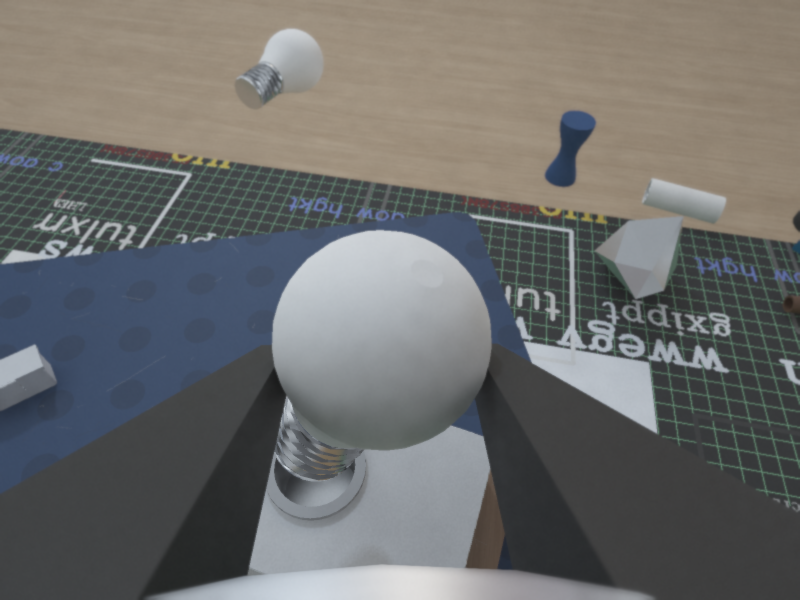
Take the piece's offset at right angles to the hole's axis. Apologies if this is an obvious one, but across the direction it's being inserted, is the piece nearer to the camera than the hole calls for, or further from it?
nearer

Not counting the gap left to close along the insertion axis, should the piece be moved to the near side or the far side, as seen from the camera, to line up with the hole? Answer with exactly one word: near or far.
far

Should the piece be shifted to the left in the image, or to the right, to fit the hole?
It should be shifted to the left.

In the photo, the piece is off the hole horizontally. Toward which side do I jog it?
The left side

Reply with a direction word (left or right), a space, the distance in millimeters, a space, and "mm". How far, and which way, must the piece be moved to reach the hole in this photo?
left 2 mm

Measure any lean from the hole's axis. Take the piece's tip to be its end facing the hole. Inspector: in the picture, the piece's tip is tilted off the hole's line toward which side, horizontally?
Left

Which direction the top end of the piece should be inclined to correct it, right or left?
It should be inclined to the left.

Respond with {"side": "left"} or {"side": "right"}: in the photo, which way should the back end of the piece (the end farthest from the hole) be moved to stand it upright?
{"side": "left"}
